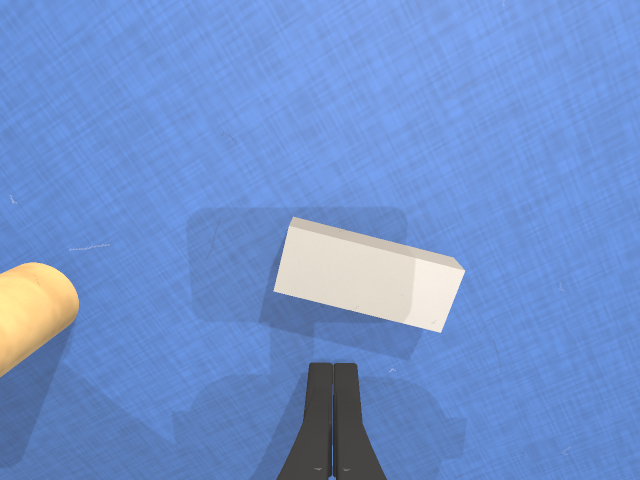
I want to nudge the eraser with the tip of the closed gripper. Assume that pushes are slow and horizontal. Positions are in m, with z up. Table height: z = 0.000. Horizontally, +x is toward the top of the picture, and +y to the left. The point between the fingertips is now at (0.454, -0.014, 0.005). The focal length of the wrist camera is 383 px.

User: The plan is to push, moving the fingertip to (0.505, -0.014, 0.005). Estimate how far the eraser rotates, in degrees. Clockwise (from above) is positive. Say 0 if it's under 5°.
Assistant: 41

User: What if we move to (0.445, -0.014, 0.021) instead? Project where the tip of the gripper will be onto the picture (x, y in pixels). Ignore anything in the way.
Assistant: (332, 446)

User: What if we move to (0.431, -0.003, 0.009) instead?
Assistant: (301, 448)
